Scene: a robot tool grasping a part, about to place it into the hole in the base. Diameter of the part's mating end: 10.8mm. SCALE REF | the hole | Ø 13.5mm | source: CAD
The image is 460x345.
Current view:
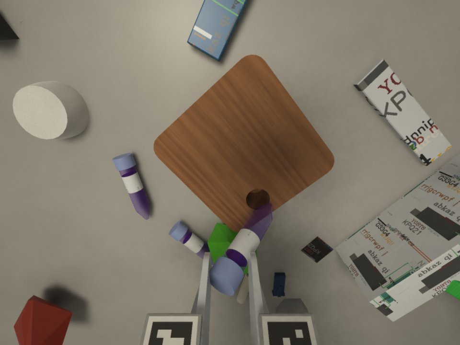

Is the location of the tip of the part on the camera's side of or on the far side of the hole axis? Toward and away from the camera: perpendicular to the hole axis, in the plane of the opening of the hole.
Far side
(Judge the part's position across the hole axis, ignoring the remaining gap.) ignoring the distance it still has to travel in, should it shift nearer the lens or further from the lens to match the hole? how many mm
nearer the lens, 1.9 mm
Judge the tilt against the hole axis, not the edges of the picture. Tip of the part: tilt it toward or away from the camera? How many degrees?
Away, 6°
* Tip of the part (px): (269, 204)
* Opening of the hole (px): (257, 199)
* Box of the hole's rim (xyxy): [246, 188, 269, 209]
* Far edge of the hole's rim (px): (260, 209)
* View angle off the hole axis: 28°
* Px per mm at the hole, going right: 1.8
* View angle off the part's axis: 47°
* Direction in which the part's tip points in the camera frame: [0.50, -0.53, 0.68]
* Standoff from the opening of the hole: 5.4 mm
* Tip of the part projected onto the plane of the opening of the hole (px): (268, 199)
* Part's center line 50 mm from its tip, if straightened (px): (292, 274)
